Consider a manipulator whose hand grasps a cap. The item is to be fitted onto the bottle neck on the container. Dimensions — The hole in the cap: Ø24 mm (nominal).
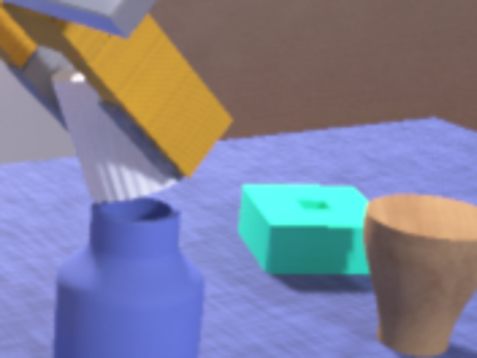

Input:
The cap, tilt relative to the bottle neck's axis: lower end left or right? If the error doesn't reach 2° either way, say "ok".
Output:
right
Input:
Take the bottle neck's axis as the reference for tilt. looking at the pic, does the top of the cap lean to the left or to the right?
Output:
left
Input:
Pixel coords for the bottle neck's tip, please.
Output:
[136, 207]
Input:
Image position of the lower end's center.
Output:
[142, 178]
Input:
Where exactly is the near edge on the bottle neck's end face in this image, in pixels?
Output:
[134, 222]
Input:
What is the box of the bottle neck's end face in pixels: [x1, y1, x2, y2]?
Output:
[92, 193, 179, 222]
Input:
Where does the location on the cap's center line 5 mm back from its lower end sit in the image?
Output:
[136, 159]
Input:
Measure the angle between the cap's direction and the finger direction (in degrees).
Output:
32.5
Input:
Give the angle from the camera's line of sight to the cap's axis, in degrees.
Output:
73.0
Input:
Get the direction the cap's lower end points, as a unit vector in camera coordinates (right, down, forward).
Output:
[0.29, 0.89, 0.36]
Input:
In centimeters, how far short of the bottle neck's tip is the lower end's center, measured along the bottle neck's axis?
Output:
0.8 cm
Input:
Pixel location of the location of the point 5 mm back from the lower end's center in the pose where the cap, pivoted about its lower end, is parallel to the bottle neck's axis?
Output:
[144, 159]
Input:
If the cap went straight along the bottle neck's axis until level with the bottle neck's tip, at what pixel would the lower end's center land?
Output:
[140, 210]
